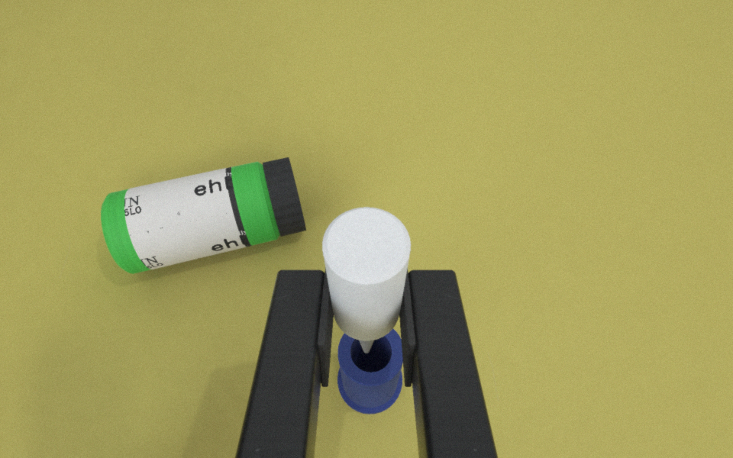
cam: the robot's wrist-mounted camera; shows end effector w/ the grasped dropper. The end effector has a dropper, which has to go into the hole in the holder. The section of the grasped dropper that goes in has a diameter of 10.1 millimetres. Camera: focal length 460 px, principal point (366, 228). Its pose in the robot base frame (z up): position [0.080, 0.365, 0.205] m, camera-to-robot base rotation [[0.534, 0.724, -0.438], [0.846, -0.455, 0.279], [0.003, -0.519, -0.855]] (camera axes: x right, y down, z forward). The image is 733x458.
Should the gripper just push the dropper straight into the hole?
Not yet. Move the dropper 2 mm right. Then slide it straight in.
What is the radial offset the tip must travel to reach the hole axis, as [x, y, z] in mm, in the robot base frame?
[1.1, 1.1, 0.0]
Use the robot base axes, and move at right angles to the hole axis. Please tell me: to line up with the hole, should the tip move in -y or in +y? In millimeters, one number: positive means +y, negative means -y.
1
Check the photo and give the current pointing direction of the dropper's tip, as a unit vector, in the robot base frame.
[0.00, 0.00, -1.00]
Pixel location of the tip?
(366, 350)
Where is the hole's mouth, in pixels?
(371, 351)
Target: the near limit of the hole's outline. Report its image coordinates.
(370, 372)
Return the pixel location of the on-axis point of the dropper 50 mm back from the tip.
(366, 289)
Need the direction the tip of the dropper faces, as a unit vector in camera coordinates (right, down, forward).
[0.00, 0.52, 0.86]
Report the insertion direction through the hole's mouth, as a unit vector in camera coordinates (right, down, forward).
[0.00, 0.52, 0.85]
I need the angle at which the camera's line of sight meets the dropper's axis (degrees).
16°
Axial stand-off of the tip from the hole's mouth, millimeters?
0 mm
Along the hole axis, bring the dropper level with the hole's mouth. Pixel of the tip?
(366, 350)
